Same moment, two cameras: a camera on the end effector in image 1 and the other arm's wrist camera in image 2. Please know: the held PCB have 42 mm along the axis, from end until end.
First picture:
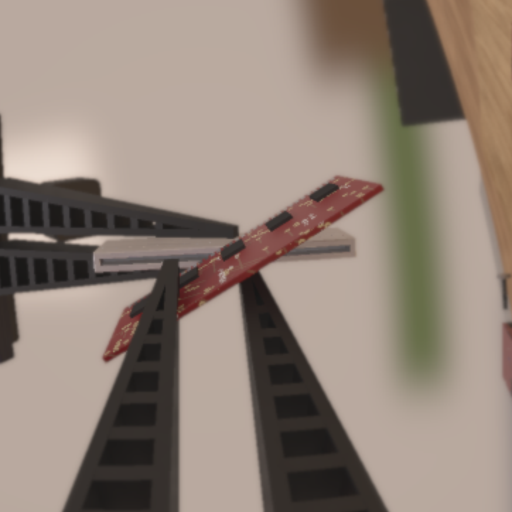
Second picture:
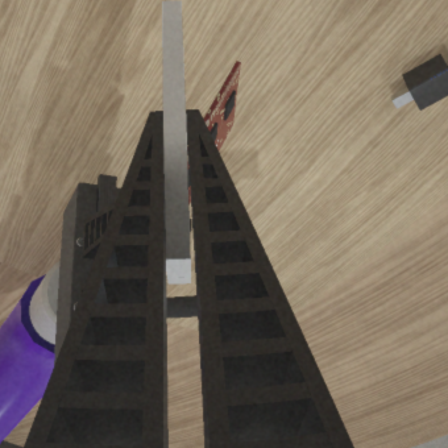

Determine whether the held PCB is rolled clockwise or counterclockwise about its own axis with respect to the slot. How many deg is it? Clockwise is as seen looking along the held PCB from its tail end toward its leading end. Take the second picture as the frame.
29° counterclockwise
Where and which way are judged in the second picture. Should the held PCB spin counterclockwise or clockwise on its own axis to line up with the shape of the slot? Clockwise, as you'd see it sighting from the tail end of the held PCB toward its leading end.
clockwise
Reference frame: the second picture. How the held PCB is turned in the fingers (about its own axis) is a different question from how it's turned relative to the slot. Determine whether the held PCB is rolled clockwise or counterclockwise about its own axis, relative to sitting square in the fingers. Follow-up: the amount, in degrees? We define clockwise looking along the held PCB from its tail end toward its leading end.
29° counterclockwise
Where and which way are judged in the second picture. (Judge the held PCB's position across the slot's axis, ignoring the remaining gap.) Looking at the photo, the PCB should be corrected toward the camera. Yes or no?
Yes
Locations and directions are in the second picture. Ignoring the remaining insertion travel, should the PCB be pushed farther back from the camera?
No.
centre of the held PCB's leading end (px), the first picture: (231, 244)
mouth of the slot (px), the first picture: (225, 256)
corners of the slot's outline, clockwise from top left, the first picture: (103, 259), (346, 245), (346, 251), (104, 265)
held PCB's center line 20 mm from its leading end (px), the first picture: (235, 258)
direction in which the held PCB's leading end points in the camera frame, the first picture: [-0.01, -0.12, 0.99]
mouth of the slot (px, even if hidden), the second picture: (176, 154)
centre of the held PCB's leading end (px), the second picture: (187, 150)
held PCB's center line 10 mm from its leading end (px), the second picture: (187, 164)
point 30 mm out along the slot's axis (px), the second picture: (179, 194)
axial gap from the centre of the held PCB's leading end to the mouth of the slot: 0.4 mm
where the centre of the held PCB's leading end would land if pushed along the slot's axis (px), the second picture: (187, 149)
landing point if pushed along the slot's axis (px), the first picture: (230, 244)
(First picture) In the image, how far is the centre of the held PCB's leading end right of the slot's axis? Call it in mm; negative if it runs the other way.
1.4
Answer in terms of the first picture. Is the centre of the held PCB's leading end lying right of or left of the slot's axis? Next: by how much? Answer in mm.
1.4 mm right
